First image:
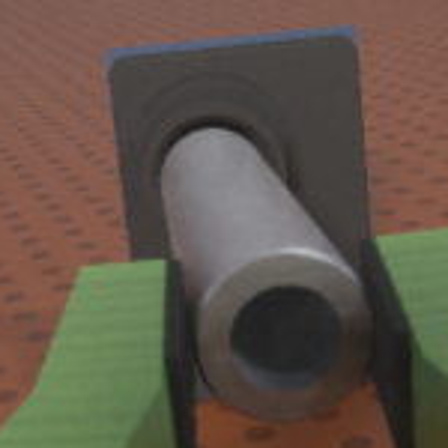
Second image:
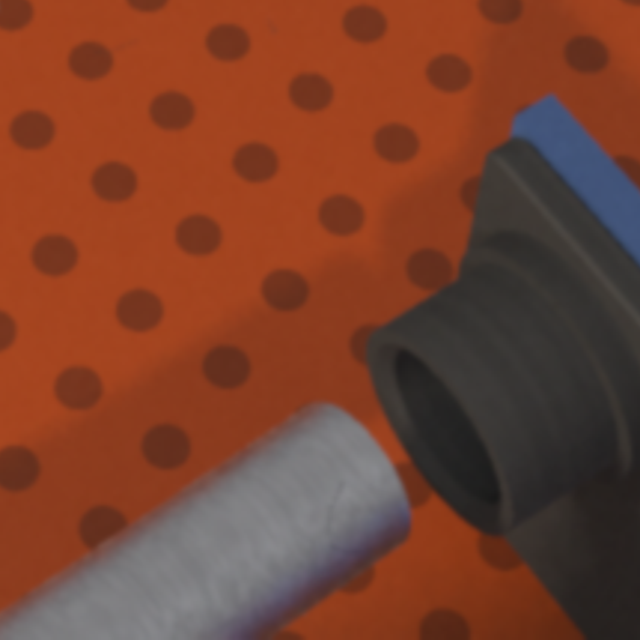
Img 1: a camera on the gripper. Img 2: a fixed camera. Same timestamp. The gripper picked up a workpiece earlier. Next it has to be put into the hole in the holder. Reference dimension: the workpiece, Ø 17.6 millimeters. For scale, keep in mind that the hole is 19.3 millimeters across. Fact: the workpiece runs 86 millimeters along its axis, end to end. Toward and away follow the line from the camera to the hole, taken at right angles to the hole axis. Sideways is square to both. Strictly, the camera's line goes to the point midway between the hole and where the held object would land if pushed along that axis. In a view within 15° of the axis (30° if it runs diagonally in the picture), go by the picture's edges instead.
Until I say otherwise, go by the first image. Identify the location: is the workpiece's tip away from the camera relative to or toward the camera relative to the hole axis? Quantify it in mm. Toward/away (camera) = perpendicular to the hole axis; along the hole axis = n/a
3 mm toward
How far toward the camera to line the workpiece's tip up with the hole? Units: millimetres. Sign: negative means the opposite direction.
-3
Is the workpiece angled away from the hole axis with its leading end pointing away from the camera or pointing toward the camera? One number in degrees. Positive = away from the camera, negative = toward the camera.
+7
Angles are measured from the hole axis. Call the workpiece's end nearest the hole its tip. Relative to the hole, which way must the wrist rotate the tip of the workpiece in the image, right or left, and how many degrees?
Right, 4 degrees
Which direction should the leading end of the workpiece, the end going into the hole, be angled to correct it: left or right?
right
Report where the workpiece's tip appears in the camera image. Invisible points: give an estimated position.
(213, 180)
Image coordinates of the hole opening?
(214, 175)
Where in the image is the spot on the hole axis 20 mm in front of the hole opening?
(217, 211)
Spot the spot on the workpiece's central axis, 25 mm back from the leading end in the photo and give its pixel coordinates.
(226, 210)
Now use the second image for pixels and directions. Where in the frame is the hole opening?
(437, 432)
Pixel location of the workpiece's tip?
(355, 474)
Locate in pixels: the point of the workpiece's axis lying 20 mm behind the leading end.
(215, 570)
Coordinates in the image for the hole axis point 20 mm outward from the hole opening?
(291, 527)
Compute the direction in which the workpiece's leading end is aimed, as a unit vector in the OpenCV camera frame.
[0.80, -0.40, 0.44]
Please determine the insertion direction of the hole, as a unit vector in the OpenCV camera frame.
[0.84, -0.44, 0.31]
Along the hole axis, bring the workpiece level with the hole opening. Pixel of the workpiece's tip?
(438, 420)
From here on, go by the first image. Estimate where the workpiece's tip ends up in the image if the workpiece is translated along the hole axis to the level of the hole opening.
(211, 161)
